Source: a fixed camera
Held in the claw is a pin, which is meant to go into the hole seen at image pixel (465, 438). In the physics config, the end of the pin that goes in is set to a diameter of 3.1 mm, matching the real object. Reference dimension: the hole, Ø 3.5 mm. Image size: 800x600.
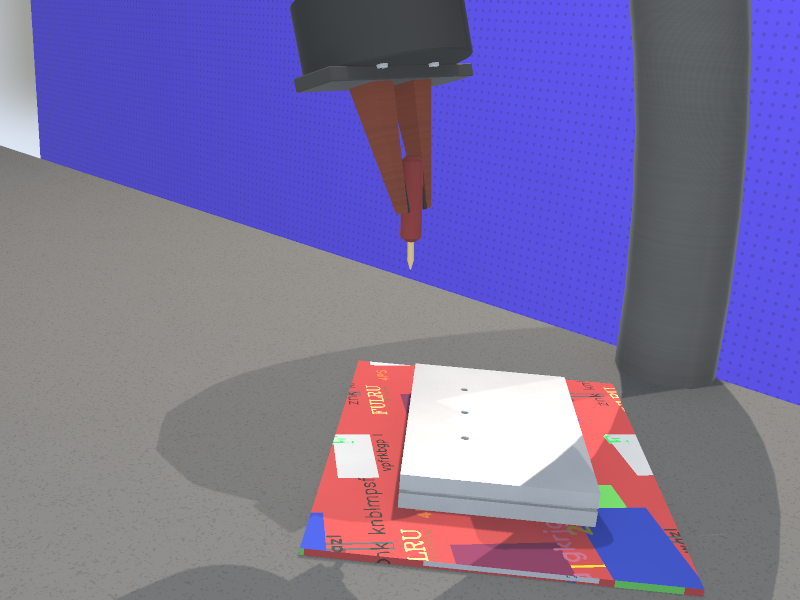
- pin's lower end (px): (410, 269)
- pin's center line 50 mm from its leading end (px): (412, 161)
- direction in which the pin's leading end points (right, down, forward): [-0.01, 0.95, 0.30]
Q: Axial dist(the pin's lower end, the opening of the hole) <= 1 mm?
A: no
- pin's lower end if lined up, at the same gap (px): (482, 271)
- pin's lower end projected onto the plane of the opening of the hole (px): (397, 437)
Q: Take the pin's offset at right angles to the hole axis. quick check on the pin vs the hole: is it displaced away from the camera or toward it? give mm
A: toward the camera, 7.3 mm
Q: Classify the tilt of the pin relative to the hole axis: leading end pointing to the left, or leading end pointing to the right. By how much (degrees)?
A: right, 3°
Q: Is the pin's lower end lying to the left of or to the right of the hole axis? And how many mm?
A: left, 33.7 mm
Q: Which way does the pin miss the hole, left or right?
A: left
